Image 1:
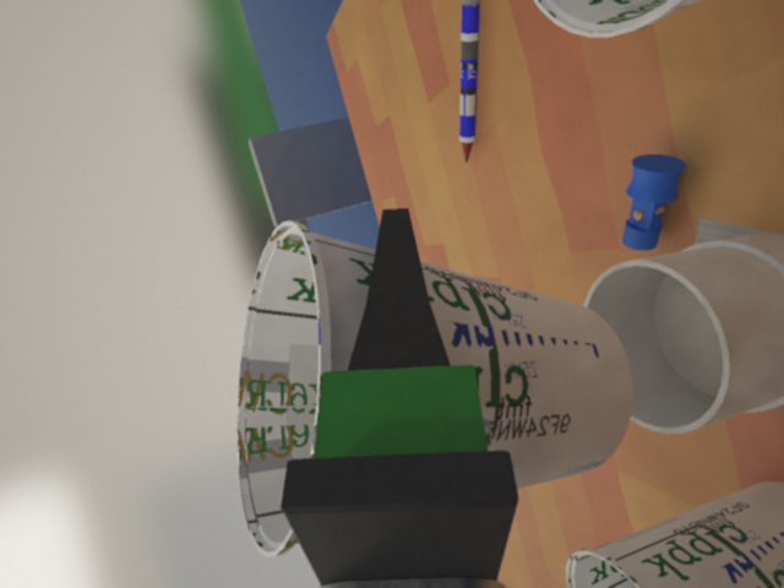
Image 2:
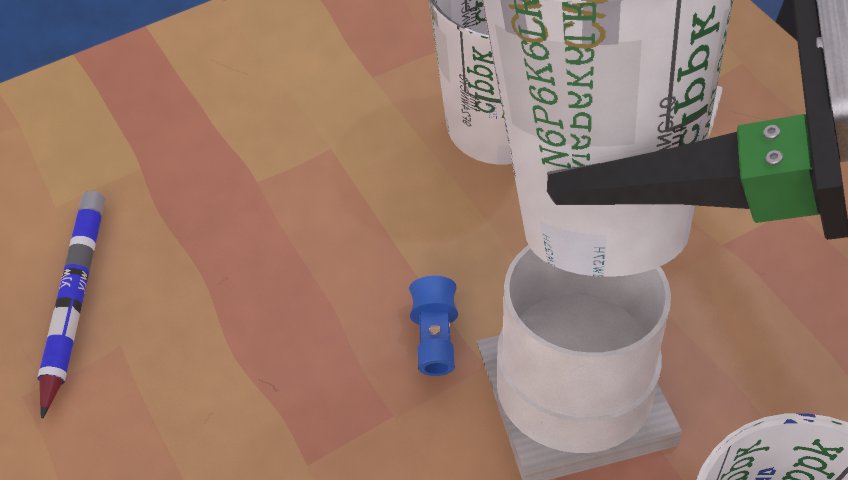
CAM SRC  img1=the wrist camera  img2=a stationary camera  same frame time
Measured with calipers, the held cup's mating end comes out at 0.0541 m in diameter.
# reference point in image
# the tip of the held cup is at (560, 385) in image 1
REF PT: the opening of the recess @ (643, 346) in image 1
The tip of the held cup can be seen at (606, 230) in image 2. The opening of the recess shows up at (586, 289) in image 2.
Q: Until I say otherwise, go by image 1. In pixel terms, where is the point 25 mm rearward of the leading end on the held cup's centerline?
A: (498, 384)
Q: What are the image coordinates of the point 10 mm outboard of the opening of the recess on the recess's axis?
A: (621, 352)
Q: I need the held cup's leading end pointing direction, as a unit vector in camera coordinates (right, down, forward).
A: [0.89, 0.10, 0.44]
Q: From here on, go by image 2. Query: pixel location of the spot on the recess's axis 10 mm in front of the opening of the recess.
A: (588, 271)
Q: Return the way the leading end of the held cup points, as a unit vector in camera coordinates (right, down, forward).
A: [0.10, 0.84, 0.54]
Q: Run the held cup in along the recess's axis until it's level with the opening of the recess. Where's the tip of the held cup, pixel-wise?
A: (596, 299)
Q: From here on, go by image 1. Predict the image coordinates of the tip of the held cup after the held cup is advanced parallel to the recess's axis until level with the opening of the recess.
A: (645, 362)
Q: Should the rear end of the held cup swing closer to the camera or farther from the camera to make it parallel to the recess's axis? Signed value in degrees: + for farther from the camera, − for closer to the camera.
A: 10
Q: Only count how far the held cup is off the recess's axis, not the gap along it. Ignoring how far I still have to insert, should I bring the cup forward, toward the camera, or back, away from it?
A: I should bring it forward.
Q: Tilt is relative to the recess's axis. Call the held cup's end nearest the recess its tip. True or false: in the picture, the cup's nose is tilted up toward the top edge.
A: False
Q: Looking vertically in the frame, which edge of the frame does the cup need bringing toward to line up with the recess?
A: The top edge
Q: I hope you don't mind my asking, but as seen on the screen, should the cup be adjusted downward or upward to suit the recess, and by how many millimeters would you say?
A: Upward, 5.3 mm
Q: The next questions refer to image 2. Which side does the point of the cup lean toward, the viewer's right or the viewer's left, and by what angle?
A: The viewer's right, 7°
